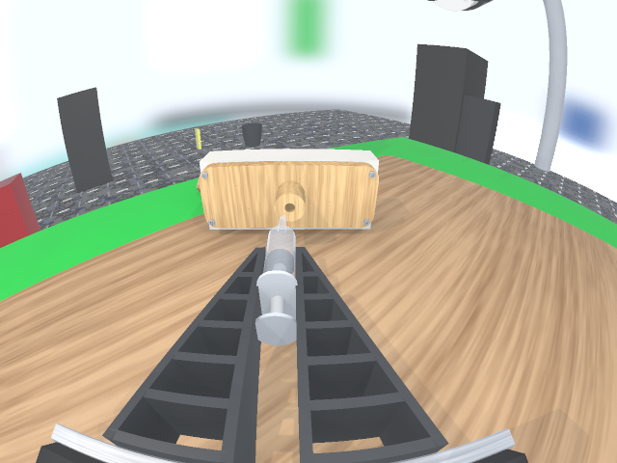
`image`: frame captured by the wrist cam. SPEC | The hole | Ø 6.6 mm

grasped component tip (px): [283, 218]
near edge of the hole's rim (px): [290, 203]
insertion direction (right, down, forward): [-0.03, -0.52, 0.85]
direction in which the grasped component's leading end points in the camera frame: [-0.04, -0.52, 0.85]
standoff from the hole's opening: 0.0217 m
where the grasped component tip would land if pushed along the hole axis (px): [284, 202]
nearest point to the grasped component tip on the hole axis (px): [288, 224]

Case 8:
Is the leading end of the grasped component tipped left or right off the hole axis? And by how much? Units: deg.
left, 1 degree

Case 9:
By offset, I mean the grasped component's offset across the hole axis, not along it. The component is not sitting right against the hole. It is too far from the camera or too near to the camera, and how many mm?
Too near to the camera, by 3.9 mm.

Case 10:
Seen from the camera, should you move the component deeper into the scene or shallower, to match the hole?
Deeper
